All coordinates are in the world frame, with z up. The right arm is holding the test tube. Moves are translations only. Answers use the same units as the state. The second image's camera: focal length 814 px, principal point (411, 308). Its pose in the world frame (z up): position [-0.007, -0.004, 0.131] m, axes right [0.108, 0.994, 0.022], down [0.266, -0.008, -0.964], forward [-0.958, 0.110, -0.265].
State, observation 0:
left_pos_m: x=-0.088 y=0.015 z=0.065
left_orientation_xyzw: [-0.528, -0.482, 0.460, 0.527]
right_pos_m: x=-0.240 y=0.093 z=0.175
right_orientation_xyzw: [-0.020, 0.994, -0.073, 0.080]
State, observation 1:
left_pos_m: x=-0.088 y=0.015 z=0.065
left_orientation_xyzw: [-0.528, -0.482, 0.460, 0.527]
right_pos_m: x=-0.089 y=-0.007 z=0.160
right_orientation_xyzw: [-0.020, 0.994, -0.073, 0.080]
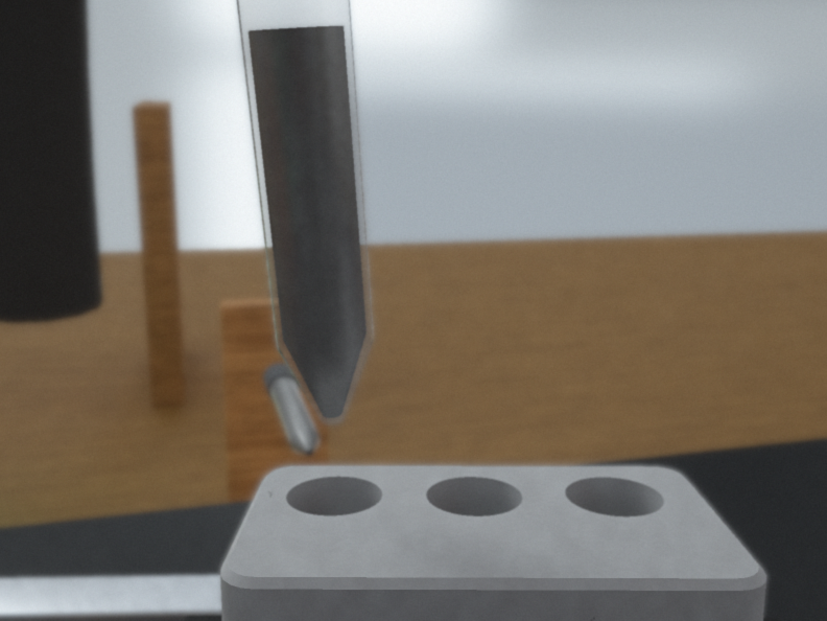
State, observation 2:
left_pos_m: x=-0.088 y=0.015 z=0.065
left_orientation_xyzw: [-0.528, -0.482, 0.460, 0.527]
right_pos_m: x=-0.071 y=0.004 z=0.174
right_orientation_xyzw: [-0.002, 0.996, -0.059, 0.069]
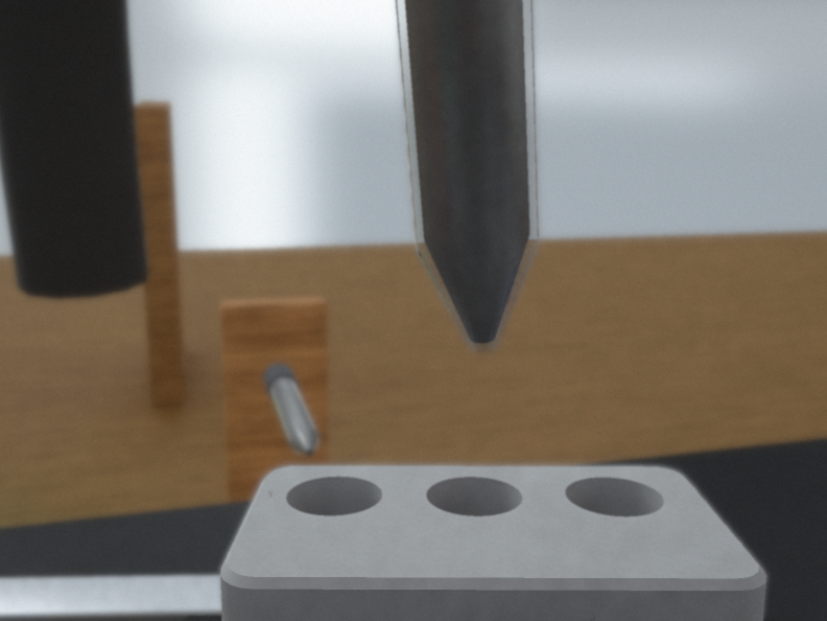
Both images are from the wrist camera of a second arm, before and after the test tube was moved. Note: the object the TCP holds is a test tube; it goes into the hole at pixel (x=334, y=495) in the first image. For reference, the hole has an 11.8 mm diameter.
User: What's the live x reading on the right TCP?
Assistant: -0.071 m
